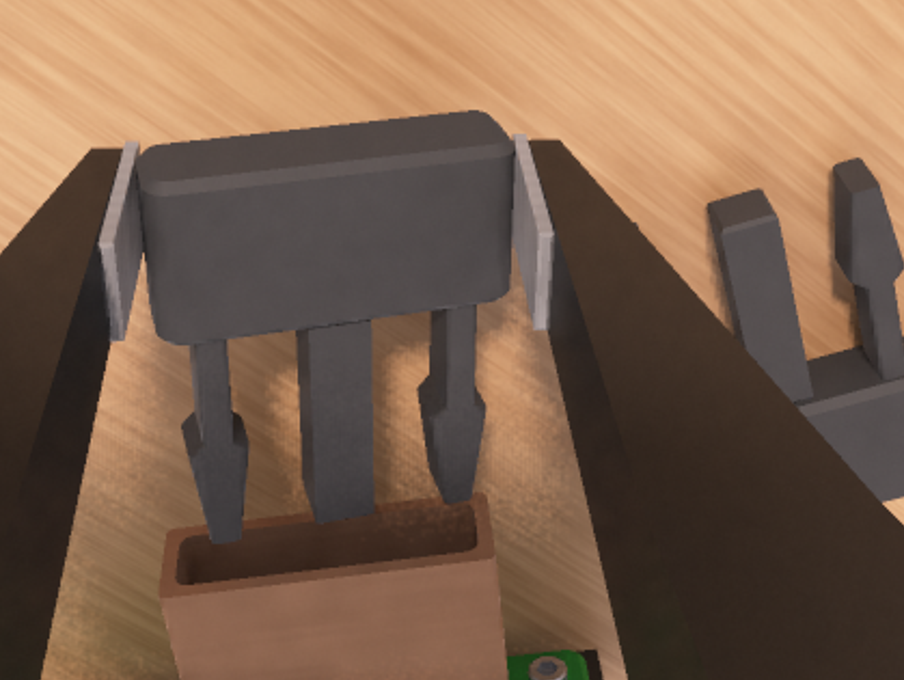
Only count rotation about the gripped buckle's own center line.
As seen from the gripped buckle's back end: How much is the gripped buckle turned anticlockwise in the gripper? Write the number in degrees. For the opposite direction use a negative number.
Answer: 12.2
